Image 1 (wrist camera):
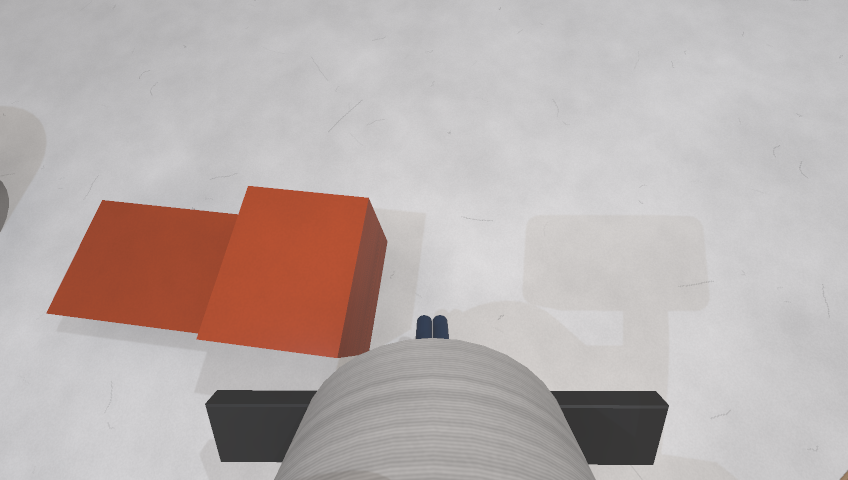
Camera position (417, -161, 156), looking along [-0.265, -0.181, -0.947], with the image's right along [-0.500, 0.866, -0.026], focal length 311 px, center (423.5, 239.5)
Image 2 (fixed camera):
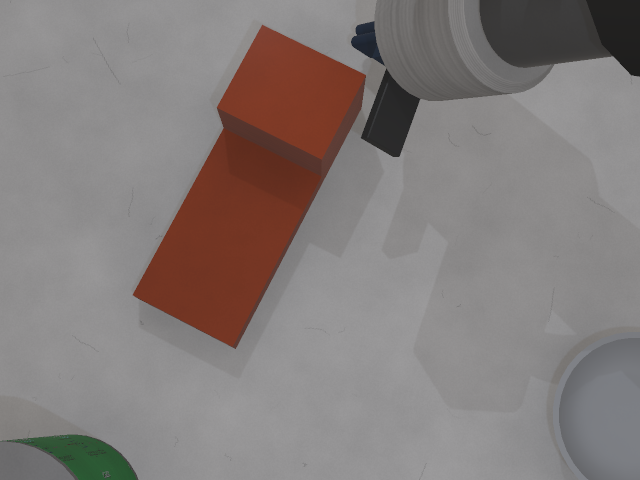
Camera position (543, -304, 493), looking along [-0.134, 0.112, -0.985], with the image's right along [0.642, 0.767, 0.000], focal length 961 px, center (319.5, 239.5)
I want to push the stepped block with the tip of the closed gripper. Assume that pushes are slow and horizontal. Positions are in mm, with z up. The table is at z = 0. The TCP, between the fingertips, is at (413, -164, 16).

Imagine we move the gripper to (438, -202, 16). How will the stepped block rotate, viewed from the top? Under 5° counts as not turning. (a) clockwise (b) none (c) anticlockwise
a

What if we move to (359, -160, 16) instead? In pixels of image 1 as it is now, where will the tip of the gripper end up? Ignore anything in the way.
(494, 233)

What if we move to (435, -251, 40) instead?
(209, 265)
